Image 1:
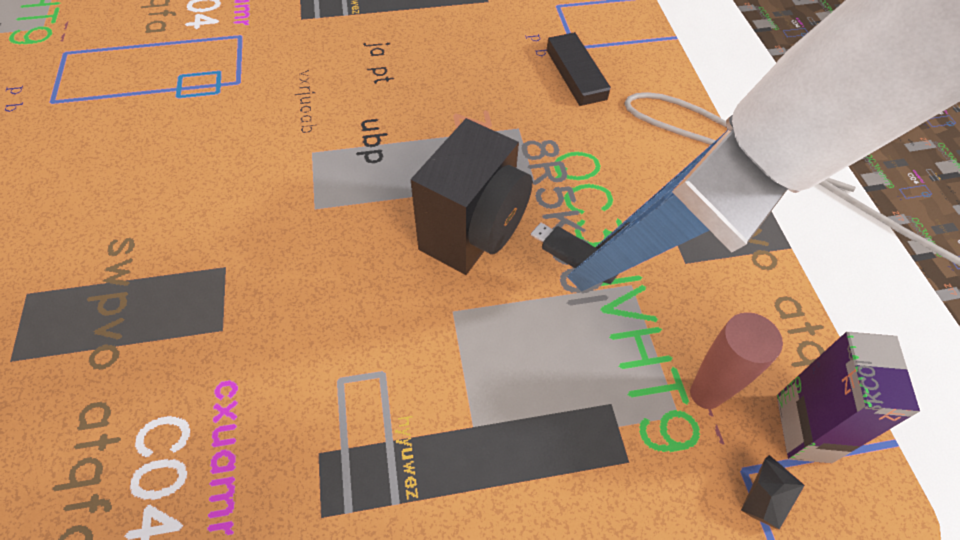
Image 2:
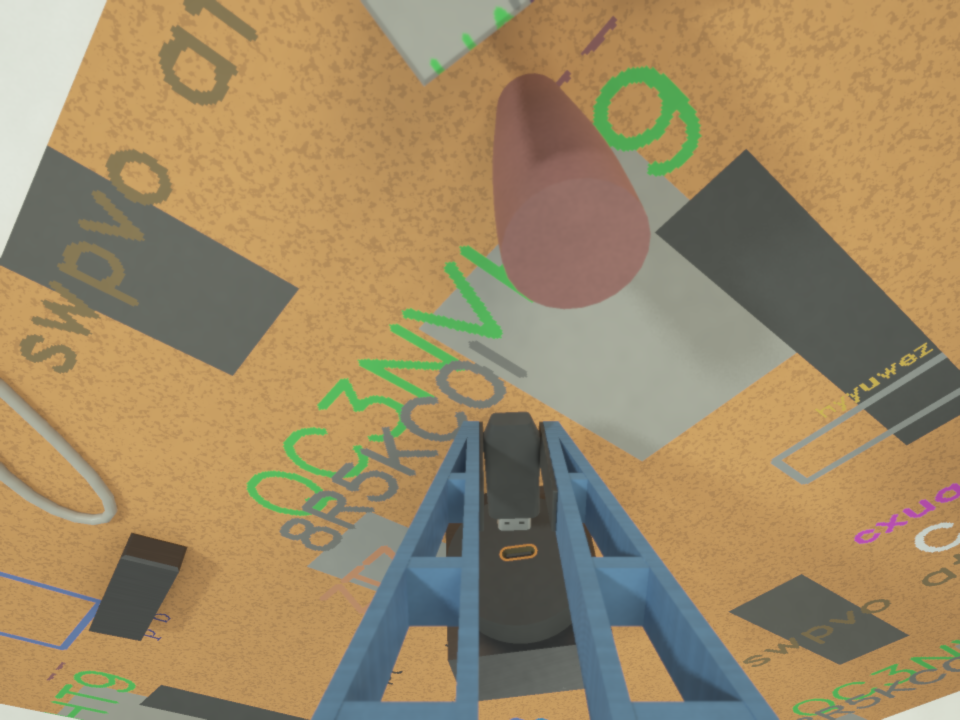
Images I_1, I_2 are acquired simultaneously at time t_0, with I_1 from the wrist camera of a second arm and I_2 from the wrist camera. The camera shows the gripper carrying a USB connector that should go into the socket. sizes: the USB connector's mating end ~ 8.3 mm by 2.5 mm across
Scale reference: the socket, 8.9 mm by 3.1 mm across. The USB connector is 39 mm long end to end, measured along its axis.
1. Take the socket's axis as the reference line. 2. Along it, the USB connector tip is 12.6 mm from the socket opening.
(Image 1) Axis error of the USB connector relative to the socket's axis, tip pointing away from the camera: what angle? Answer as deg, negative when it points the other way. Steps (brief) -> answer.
If it were straight, the USB connector would be seen about 77° from end-on
It's seen about 73° from end-on
Its back end leans 77 - 73 = 4° towards the camera, so its tip points away from the camera
Answer: 4

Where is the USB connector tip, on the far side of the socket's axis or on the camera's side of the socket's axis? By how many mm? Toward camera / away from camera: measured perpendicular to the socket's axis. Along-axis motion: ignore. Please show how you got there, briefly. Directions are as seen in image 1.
Image 1: tip at (535, 228), socket at (510, 216)
Image 2: tip at (514, 526), socket at (518, 552)
Let g be the gap along the axis, d the offset away from image 1's camera, and s the offset downward in image 1
s ≈ -0.1 mm
In image 1 it looks 11.9 mm out along the axis: 0.96 g + 0.27 d = 11.9
In image 2 it looks 6.3 mm out along the axis: 0.54 g + 0.72 d + 0.43 s = 6.3
Solving: g = 12.6 mm, d = -0.6 mm
Answer: Camera's side, 0.6 mm

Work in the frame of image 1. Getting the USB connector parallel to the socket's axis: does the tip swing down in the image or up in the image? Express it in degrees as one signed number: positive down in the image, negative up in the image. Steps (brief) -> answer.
Tip at (535, 228)
30 mm back along its center line: (596, 264)
If it were straight, that would be at (599, 260)
The difference has a component of 4.9 px down in the image
At about 2.44 px/mm, that's 4.9 / 2.44 = 2.0 mm
Its back end leans asin(2.0 / 30) = 4° that way, so its tip points up in the image
Answer: 4
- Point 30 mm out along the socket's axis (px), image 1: (572, 247)
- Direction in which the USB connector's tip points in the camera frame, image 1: [-0.80, -0.51, 0.32]
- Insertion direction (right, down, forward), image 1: [-0.85, -0.45, 0.27]
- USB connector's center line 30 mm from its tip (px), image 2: (511, 447)
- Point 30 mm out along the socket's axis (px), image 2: (504, 481)
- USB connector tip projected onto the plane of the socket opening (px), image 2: (519, 554)
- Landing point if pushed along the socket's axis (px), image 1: (510, 216)
